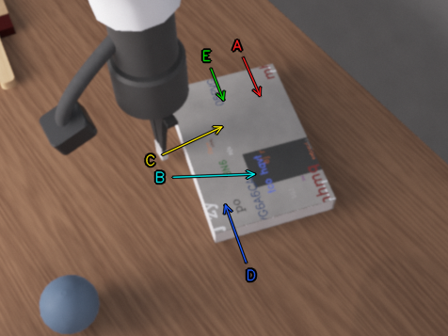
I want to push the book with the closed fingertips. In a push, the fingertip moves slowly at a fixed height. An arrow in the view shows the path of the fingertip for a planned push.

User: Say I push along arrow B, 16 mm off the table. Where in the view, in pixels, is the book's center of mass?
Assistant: (246, 147)

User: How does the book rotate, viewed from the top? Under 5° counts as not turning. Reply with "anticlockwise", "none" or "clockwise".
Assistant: anticlockwise
